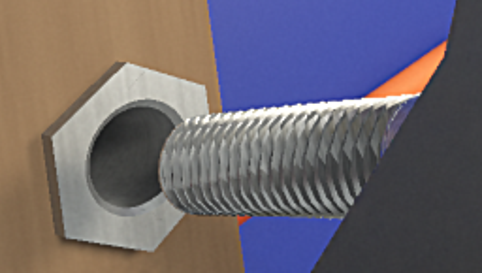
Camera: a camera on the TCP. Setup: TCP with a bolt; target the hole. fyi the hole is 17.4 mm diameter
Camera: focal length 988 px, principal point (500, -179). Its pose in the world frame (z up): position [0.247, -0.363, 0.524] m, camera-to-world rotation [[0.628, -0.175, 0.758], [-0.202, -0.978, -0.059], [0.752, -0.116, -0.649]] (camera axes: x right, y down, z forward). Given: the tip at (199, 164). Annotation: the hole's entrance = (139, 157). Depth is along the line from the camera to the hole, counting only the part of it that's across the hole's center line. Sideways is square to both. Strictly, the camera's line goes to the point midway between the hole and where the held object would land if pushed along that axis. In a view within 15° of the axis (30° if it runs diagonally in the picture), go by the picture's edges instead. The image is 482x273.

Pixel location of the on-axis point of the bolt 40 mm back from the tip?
(361, 158)
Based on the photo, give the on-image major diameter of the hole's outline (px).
106 px
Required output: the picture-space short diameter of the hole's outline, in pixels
85 px
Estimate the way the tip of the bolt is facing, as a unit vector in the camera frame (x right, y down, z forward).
[-0.75, 0.24, 0.62]
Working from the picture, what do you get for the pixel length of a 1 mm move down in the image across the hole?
6.1
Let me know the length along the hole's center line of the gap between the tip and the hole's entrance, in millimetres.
20.9 mm
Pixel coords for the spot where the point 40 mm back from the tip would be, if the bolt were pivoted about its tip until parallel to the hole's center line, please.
(360, 196)
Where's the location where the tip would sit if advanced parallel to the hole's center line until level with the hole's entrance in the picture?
(134, 151)
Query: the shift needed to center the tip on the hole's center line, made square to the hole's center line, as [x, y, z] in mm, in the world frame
[0.7, -1.4, 0.0]
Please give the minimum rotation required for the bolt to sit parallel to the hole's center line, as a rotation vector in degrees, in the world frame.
[7, -2, 0]
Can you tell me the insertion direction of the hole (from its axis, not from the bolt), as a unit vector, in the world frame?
[0.00, 0.00, -1.00]
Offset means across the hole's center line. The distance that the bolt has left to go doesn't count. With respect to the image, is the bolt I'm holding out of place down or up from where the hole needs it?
up
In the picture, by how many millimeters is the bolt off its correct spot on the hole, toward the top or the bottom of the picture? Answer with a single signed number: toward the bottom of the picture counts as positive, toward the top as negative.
-0.7 mm
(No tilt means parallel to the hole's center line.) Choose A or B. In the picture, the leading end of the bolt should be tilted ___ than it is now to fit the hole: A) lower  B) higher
B
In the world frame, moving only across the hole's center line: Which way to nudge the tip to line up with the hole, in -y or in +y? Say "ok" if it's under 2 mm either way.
ok
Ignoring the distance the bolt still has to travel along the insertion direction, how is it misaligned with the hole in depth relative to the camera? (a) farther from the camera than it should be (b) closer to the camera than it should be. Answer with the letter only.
b
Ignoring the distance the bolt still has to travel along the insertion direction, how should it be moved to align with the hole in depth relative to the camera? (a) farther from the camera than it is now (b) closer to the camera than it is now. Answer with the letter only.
a
